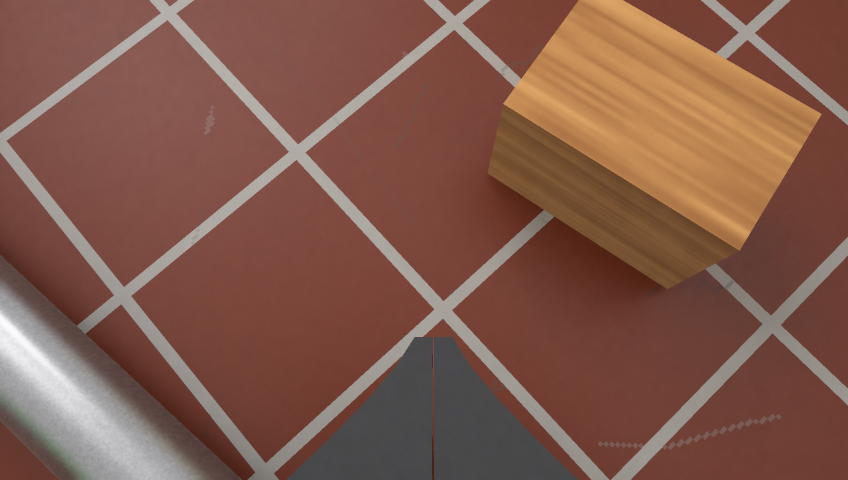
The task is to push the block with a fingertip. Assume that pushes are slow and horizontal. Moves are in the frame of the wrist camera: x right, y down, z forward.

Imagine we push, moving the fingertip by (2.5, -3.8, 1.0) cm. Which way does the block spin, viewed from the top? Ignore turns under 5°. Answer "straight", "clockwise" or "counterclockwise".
clockwise

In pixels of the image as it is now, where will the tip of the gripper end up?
(578, 138)

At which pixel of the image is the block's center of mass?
(632, 147)
